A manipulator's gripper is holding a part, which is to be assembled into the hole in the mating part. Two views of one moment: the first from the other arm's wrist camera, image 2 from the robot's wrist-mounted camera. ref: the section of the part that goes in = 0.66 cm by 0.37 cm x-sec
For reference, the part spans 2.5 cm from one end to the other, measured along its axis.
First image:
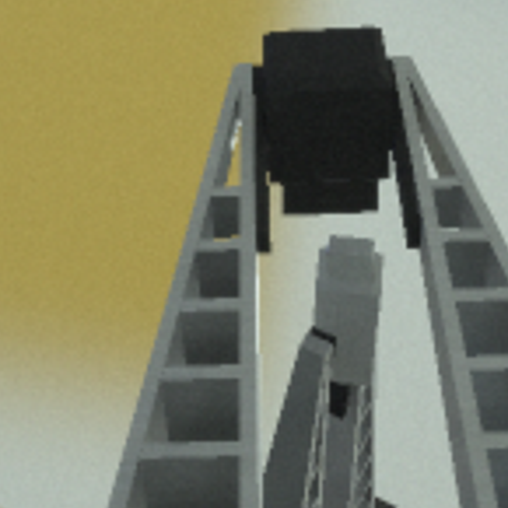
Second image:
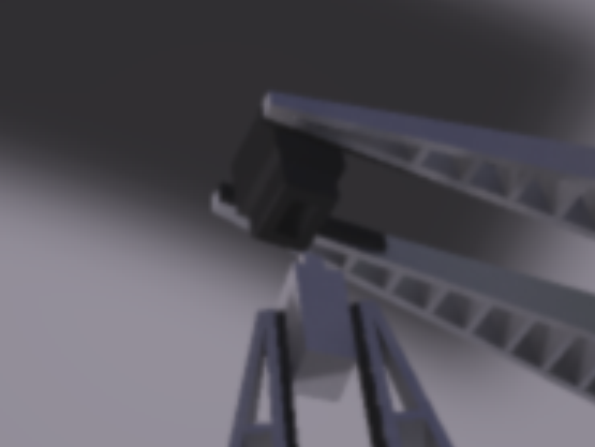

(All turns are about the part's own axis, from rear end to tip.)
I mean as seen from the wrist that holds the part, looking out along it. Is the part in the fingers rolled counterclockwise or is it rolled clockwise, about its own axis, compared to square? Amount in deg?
21° clockwise

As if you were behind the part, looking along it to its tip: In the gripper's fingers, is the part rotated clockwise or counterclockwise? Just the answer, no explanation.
clockwise

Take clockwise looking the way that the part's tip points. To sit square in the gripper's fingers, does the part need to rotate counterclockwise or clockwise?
counterclockwise

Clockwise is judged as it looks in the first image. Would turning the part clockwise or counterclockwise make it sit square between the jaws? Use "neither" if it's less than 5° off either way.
clockwise

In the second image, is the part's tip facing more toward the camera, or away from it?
away
